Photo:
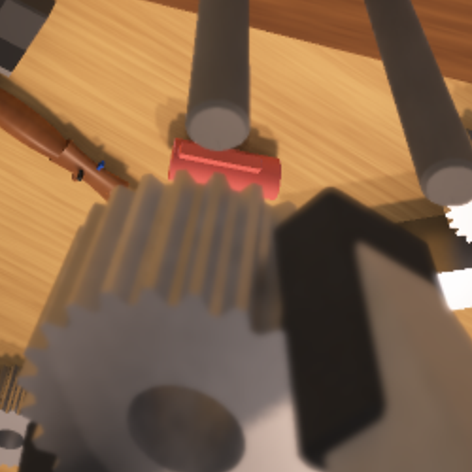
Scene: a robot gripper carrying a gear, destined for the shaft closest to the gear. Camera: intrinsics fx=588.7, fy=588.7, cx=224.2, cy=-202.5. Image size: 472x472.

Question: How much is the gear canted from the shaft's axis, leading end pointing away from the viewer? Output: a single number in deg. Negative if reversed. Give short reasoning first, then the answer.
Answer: If it were straight, the gear would be seen about 58° from end-on
It's seen about 54° from end-on
Its tail end leans 58 - 54 = 4° toward the viewer, so its leading end points away from the viewer
Answer: 4
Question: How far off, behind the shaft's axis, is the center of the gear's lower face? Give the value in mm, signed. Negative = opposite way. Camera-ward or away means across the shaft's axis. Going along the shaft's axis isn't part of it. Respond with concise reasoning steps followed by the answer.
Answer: Leading end at [210, 293], shaft at [217, 129]
Gap along the axis ≈ 26.4 mm
Pushed straight on, it lands at [220, 92]
Its miss has a component of 37.2 px toward the viewer
Scale that way ≈ 5.28 px/mm
Offset = 37.2 / 5.28 = 7.0 mm
Answer: -7.0
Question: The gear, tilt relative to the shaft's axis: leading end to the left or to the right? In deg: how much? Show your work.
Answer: Leading end at [210, 293]
10 mm back along its center line: [188, 411]
If it were straight, that would be at [204, 420]
The difference has a component of 15.7 px to the left
At about 11.45 px/mm, that's 15.7 / 11.45 = 1.4 mm
Its tail end leans asin(1.4 / 10) = 8° that way, so its leading end points to the right
Answer: 8 degrees right
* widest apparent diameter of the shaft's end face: 56 px
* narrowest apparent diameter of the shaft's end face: 43 px
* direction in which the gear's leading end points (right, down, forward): [0.16, -0.22, 0.96]
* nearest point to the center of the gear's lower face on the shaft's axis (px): [207, 337]
